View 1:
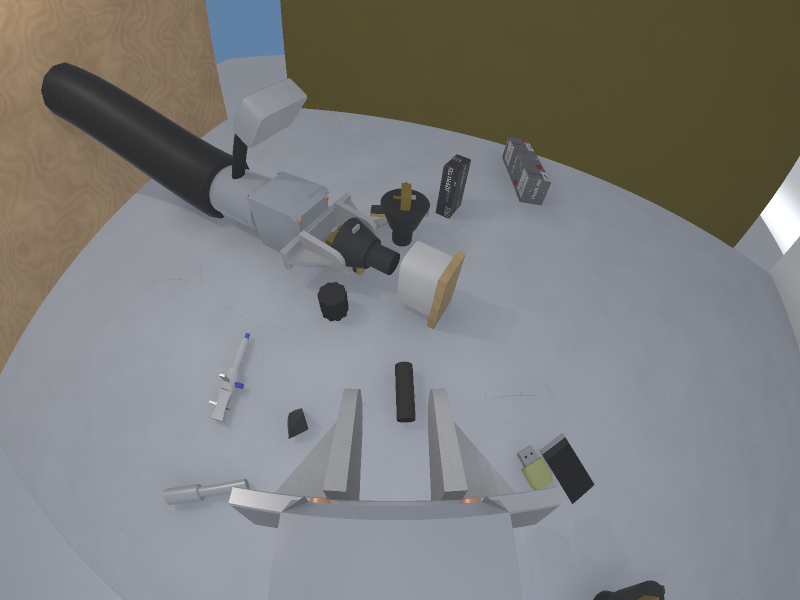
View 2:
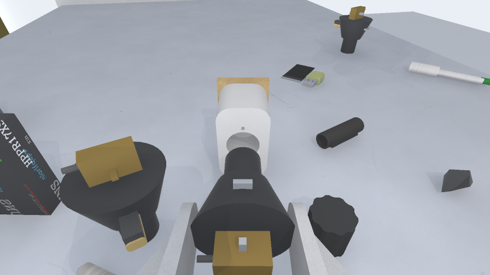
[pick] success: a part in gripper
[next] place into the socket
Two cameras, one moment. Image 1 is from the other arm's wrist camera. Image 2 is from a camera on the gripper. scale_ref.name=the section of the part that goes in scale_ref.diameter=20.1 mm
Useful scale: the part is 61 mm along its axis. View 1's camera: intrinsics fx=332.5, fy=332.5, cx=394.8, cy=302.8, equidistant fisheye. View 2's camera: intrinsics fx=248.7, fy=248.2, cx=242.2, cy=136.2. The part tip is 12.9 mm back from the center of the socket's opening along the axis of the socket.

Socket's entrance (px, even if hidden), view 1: (408, 271)
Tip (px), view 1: (394, 264)
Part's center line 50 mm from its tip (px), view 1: (344, 240)
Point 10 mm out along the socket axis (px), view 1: (397, 266)
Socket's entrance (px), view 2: (242, 145)
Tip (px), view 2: (242, 159)
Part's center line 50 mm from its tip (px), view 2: (242, 242)
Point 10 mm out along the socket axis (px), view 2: (242, 156)
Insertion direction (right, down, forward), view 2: [0.00, -0.61, 0.79]
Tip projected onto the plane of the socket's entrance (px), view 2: (242, 145)
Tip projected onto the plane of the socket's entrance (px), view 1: (408, 271)
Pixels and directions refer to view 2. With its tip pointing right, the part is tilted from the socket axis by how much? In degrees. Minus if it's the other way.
0
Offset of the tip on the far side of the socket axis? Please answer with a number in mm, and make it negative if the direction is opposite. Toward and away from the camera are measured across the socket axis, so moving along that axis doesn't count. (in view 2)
-0.1
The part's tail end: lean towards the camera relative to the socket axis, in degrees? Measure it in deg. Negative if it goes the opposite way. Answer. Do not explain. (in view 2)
0
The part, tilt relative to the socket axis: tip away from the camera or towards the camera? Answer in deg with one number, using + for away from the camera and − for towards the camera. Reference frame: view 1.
0
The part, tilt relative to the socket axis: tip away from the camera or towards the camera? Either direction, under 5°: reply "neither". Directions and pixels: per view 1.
neither
